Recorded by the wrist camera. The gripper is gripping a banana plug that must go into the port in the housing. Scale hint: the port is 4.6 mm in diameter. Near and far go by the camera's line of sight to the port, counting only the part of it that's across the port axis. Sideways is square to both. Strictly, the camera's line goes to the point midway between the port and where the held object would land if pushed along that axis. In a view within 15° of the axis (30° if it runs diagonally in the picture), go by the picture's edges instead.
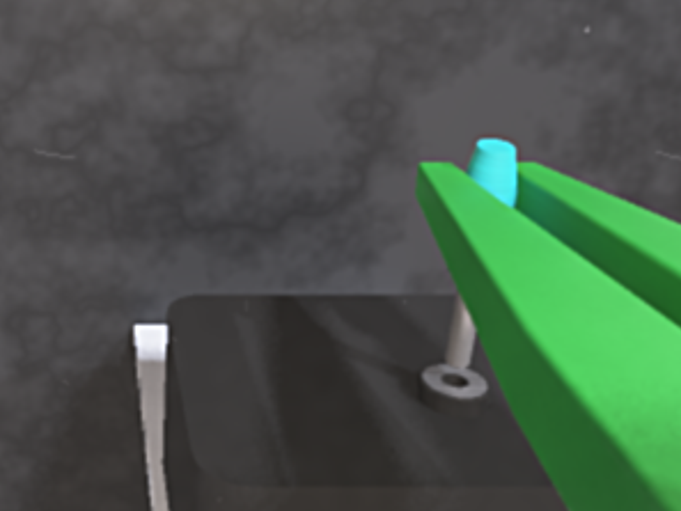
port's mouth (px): (454, 380)
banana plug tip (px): (456, 363)
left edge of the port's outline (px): (440, 377)
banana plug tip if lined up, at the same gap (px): (456, 365)
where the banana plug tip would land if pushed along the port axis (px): (454, 379)

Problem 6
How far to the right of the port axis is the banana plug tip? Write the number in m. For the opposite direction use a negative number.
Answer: -0.0001

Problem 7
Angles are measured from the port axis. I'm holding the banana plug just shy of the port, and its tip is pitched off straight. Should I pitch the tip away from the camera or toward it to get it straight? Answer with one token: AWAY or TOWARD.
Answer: TOWARD

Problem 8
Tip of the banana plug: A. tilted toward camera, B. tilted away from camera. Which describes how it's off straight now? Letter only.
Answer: B

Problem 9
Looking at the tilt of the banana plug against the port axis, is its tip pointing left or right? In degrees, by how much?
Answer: left, 2 degrees

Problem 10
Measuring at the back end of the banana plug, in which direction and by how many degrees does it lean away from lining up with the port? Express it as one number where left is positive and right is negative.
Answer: -2°
